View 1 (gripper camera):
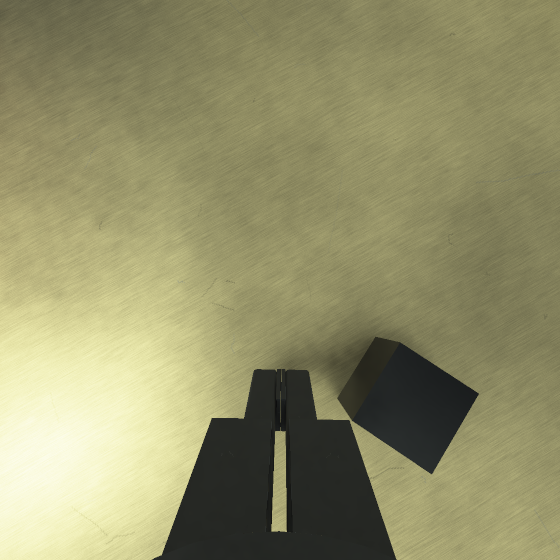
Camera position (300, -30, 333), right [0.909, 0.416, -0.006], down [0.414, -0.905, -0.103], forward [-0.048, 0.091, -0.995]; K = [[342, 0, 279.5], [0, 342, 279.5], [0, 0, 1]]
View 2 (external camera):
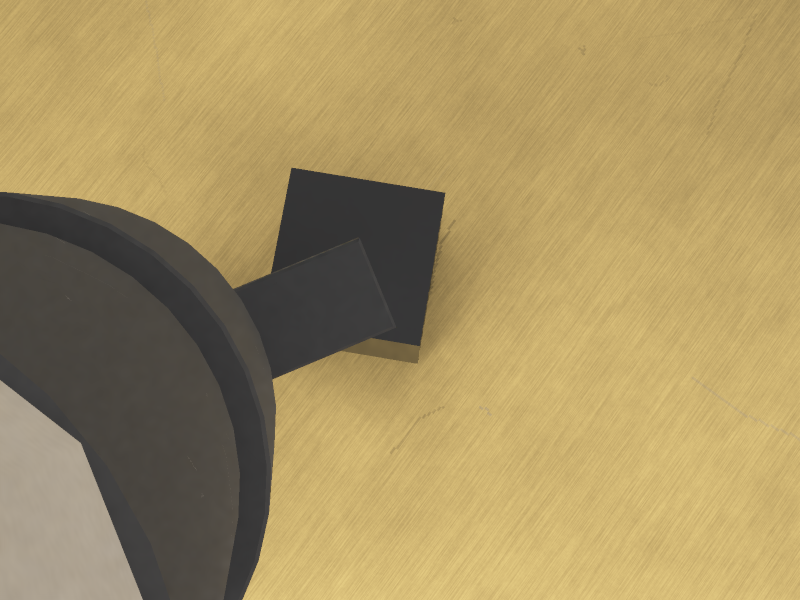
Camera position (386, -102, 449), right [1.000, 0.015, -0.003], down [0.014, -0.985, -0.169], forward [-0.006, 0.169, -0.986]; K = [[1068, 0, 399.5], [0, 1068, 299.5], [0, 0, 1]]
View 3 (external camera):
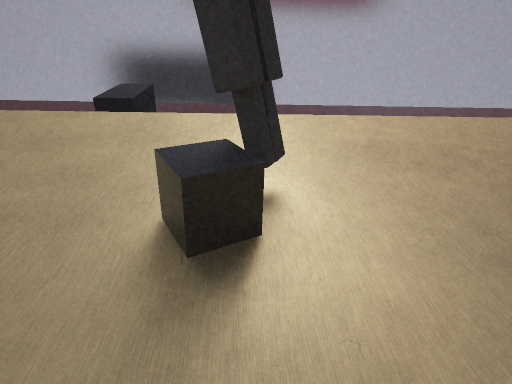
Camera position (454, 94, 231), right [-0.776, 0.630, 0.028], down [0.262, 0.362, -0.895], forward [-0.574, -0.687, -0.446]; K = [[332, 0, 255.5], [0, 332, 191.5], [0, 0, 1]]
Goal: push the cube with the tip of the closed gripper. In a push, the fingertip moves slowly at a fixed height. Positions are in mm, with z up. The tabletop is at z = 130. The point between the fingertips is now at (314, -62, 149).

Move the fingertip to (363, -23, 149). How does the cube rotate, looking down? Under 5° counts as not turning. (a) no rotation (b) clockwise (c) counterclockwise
b

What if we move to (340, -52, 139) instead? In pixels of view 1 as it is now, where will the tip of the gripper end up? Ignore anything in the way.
(331, 381)
